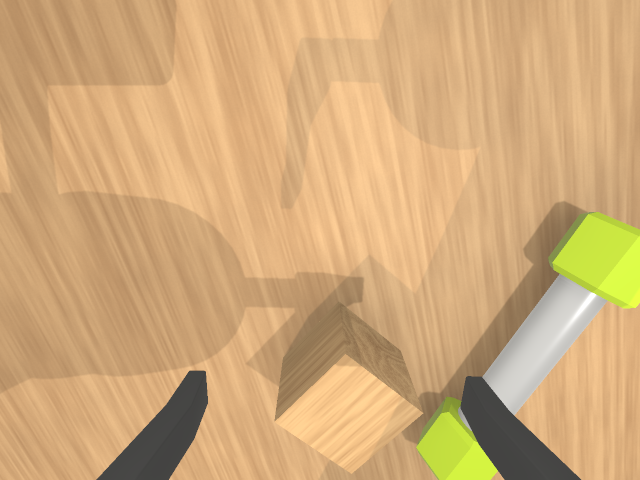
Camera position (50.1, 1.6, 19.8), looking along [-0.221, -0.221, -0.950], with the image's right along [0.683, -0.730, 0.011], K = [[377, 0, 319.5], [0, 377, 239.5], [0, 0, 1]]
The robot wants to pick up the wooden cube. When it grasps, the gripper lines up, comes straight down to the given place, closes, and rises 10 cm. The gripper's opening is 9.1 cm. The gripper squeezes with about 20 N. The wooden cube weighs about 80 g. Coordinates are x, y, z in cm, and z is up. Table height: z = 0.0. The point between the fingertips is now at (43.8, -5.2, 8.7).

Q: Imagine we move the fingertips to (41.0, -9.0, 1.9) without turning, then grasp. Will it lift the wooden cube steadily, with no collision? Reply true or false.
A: true
